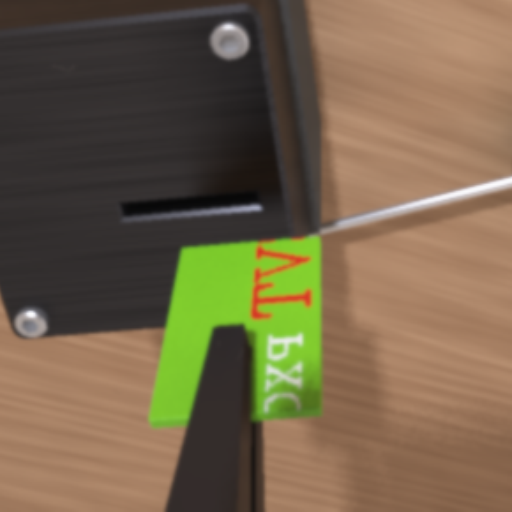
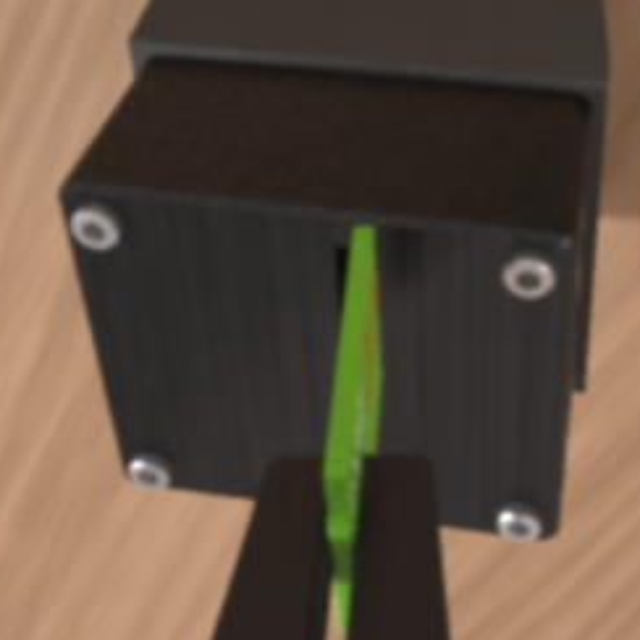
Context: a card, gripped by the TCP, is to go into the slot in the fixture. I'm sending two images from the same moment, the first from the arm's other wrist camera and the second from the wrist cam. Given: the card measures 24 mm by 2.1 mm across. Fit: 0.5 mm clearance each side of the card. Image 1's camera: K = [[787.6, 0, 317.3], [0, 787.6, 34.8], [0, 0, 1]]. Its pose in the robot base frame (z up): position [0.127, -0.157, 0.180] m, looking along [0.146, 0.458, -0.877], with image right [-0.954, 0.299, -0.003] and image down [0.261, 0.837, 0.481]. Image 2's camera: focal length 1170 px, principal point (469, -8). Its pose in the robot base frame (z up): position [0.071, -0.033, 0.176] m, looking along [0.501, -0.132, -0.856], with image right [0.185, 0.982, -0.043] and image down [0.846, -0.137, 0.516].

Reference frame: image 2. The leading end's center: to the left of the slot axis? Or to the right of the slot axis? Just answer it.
Right
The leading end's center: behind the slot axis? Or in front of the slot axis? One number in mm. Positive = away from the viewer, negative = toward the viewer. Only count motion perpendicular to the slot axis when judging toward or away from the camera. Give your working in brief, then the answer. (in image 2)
Image 2: leading end at (368, 303), slot at (350, 323)
Image 1: leading end at (251, 245), slot at (188, 206)
Let g be the gap along the axis, d the offset away from image 2's camera, and s the offset to the right in image 2
s ≈ 1.4 mm
In image 2 it looks -2.7 mm out along the axis: 0.75 g + 0.66 d = -2.7
In image 1 it looks 12.2 mm across the axis (right is positive): -0.99 d + 0.15 s = 12.2
Solving: g = 7.1 mm, d = -12.1 mm
=> -12.1
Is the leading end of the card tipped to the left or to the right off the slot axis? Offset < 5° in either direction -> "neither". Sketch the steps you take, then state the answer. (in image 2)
Leading end at (368, 303)
30 mm back along its center line: (345, 540)
If it were straight, that would be at (297, 536)
The difference has a component of 46.7 px to the right
At about 10.58 px/mm, that's 46.7 / 10.58 = 4.4 mm
Its tail end leans asin(4.4 / 30) = 8° that way, so its leading end points to the left
=> Left
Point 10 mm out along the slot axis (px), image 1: (179, 240)
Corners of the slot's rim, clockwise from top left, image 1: (119, 205), (256, 192), (258, 207), (122, 219)
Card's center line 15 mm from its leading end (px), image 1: (244, 317)
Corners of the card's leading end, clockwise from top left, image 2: (354, 225), (373, 225), (381, 374), (364, 374)
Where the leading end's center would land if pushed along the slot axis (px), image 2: (381, 260)
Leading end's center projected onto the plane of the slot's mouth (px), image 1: (255, 221)
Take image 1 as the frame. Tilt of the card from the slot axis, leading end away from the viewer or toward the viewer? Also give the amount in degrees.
Toward, 8°
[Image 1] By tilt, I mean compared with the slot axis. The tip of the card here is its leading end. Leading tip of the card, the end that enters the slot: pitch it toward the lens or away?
Away
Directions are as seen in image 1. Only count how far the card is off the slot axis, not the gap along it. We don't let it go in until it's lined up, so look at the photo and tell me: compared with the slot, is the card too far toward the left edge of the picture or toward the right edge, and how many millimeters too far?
Toward the right edge, 12.2 mm
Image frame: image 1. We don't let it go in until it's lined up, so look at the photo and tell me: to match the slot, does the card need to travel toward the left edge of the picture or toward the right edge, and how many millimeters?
Toward the left edge, 12.2 mm
